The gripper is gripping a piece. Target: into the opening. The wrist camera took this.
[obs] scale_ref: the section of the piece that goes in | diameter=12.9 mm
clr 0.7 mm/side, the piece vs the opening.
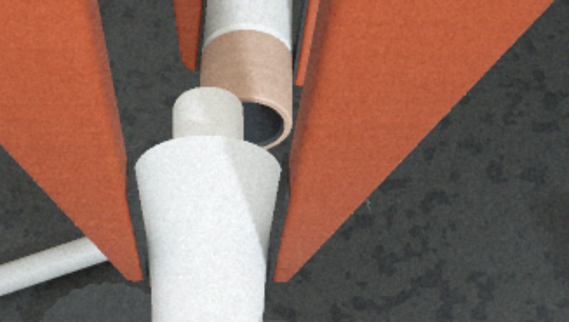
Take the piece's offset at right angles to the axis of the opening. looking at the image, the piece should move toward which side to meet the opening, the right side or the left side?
the right side

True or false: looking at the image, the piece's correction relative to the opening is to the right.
True

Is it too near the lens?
Yes

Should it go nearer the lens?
No

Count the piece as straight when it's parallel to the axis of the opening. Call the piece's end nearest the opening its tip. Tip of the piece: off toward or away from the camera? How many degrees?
Toward, 2°

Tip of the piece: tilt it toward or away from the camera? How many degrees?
Away, 2°
